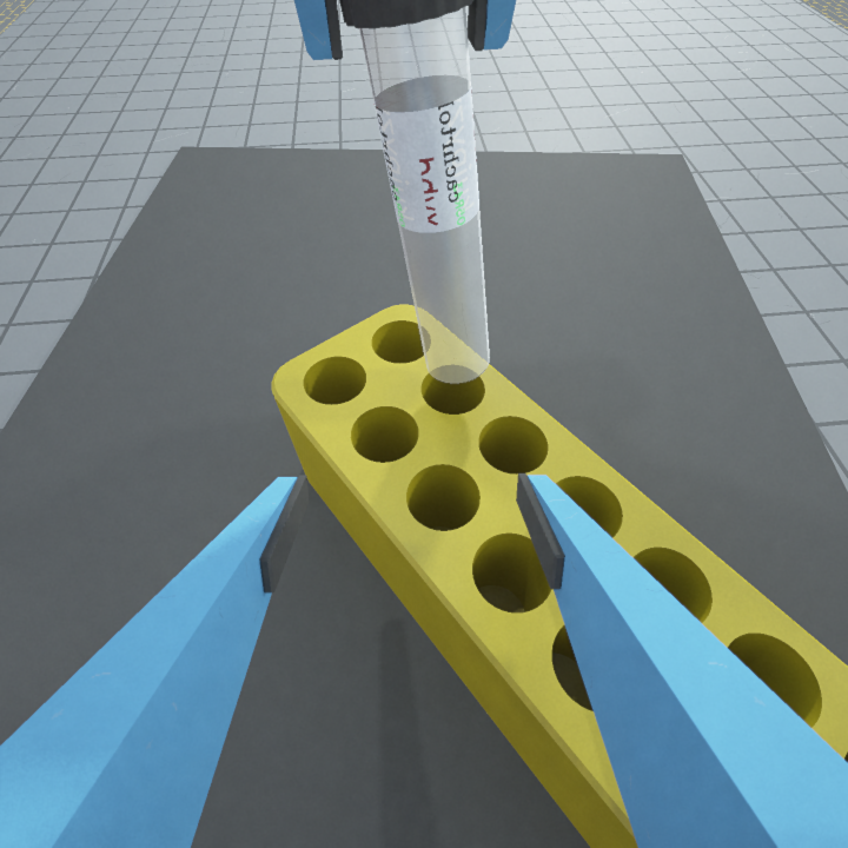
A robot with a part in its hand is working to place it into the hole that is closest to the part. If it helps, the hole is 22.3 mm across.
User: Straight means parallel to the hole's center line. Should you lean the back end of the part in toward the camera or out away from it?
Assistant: toward

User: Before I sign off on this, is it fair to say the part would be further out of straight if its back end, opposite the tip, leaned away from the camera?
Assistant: Yes

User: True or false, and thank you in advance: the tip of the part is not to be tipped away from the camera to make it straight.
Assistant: False

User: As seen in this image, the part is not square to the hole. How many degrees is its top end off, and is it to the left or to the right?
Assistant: 9 degrees, to the left

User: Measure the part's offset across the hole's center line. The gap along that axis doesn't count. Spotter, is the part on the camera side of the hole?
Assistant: No

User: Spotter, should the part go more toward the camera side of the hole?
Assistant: Yes

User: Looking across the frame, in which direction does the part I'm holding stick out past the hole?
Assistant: To the right.
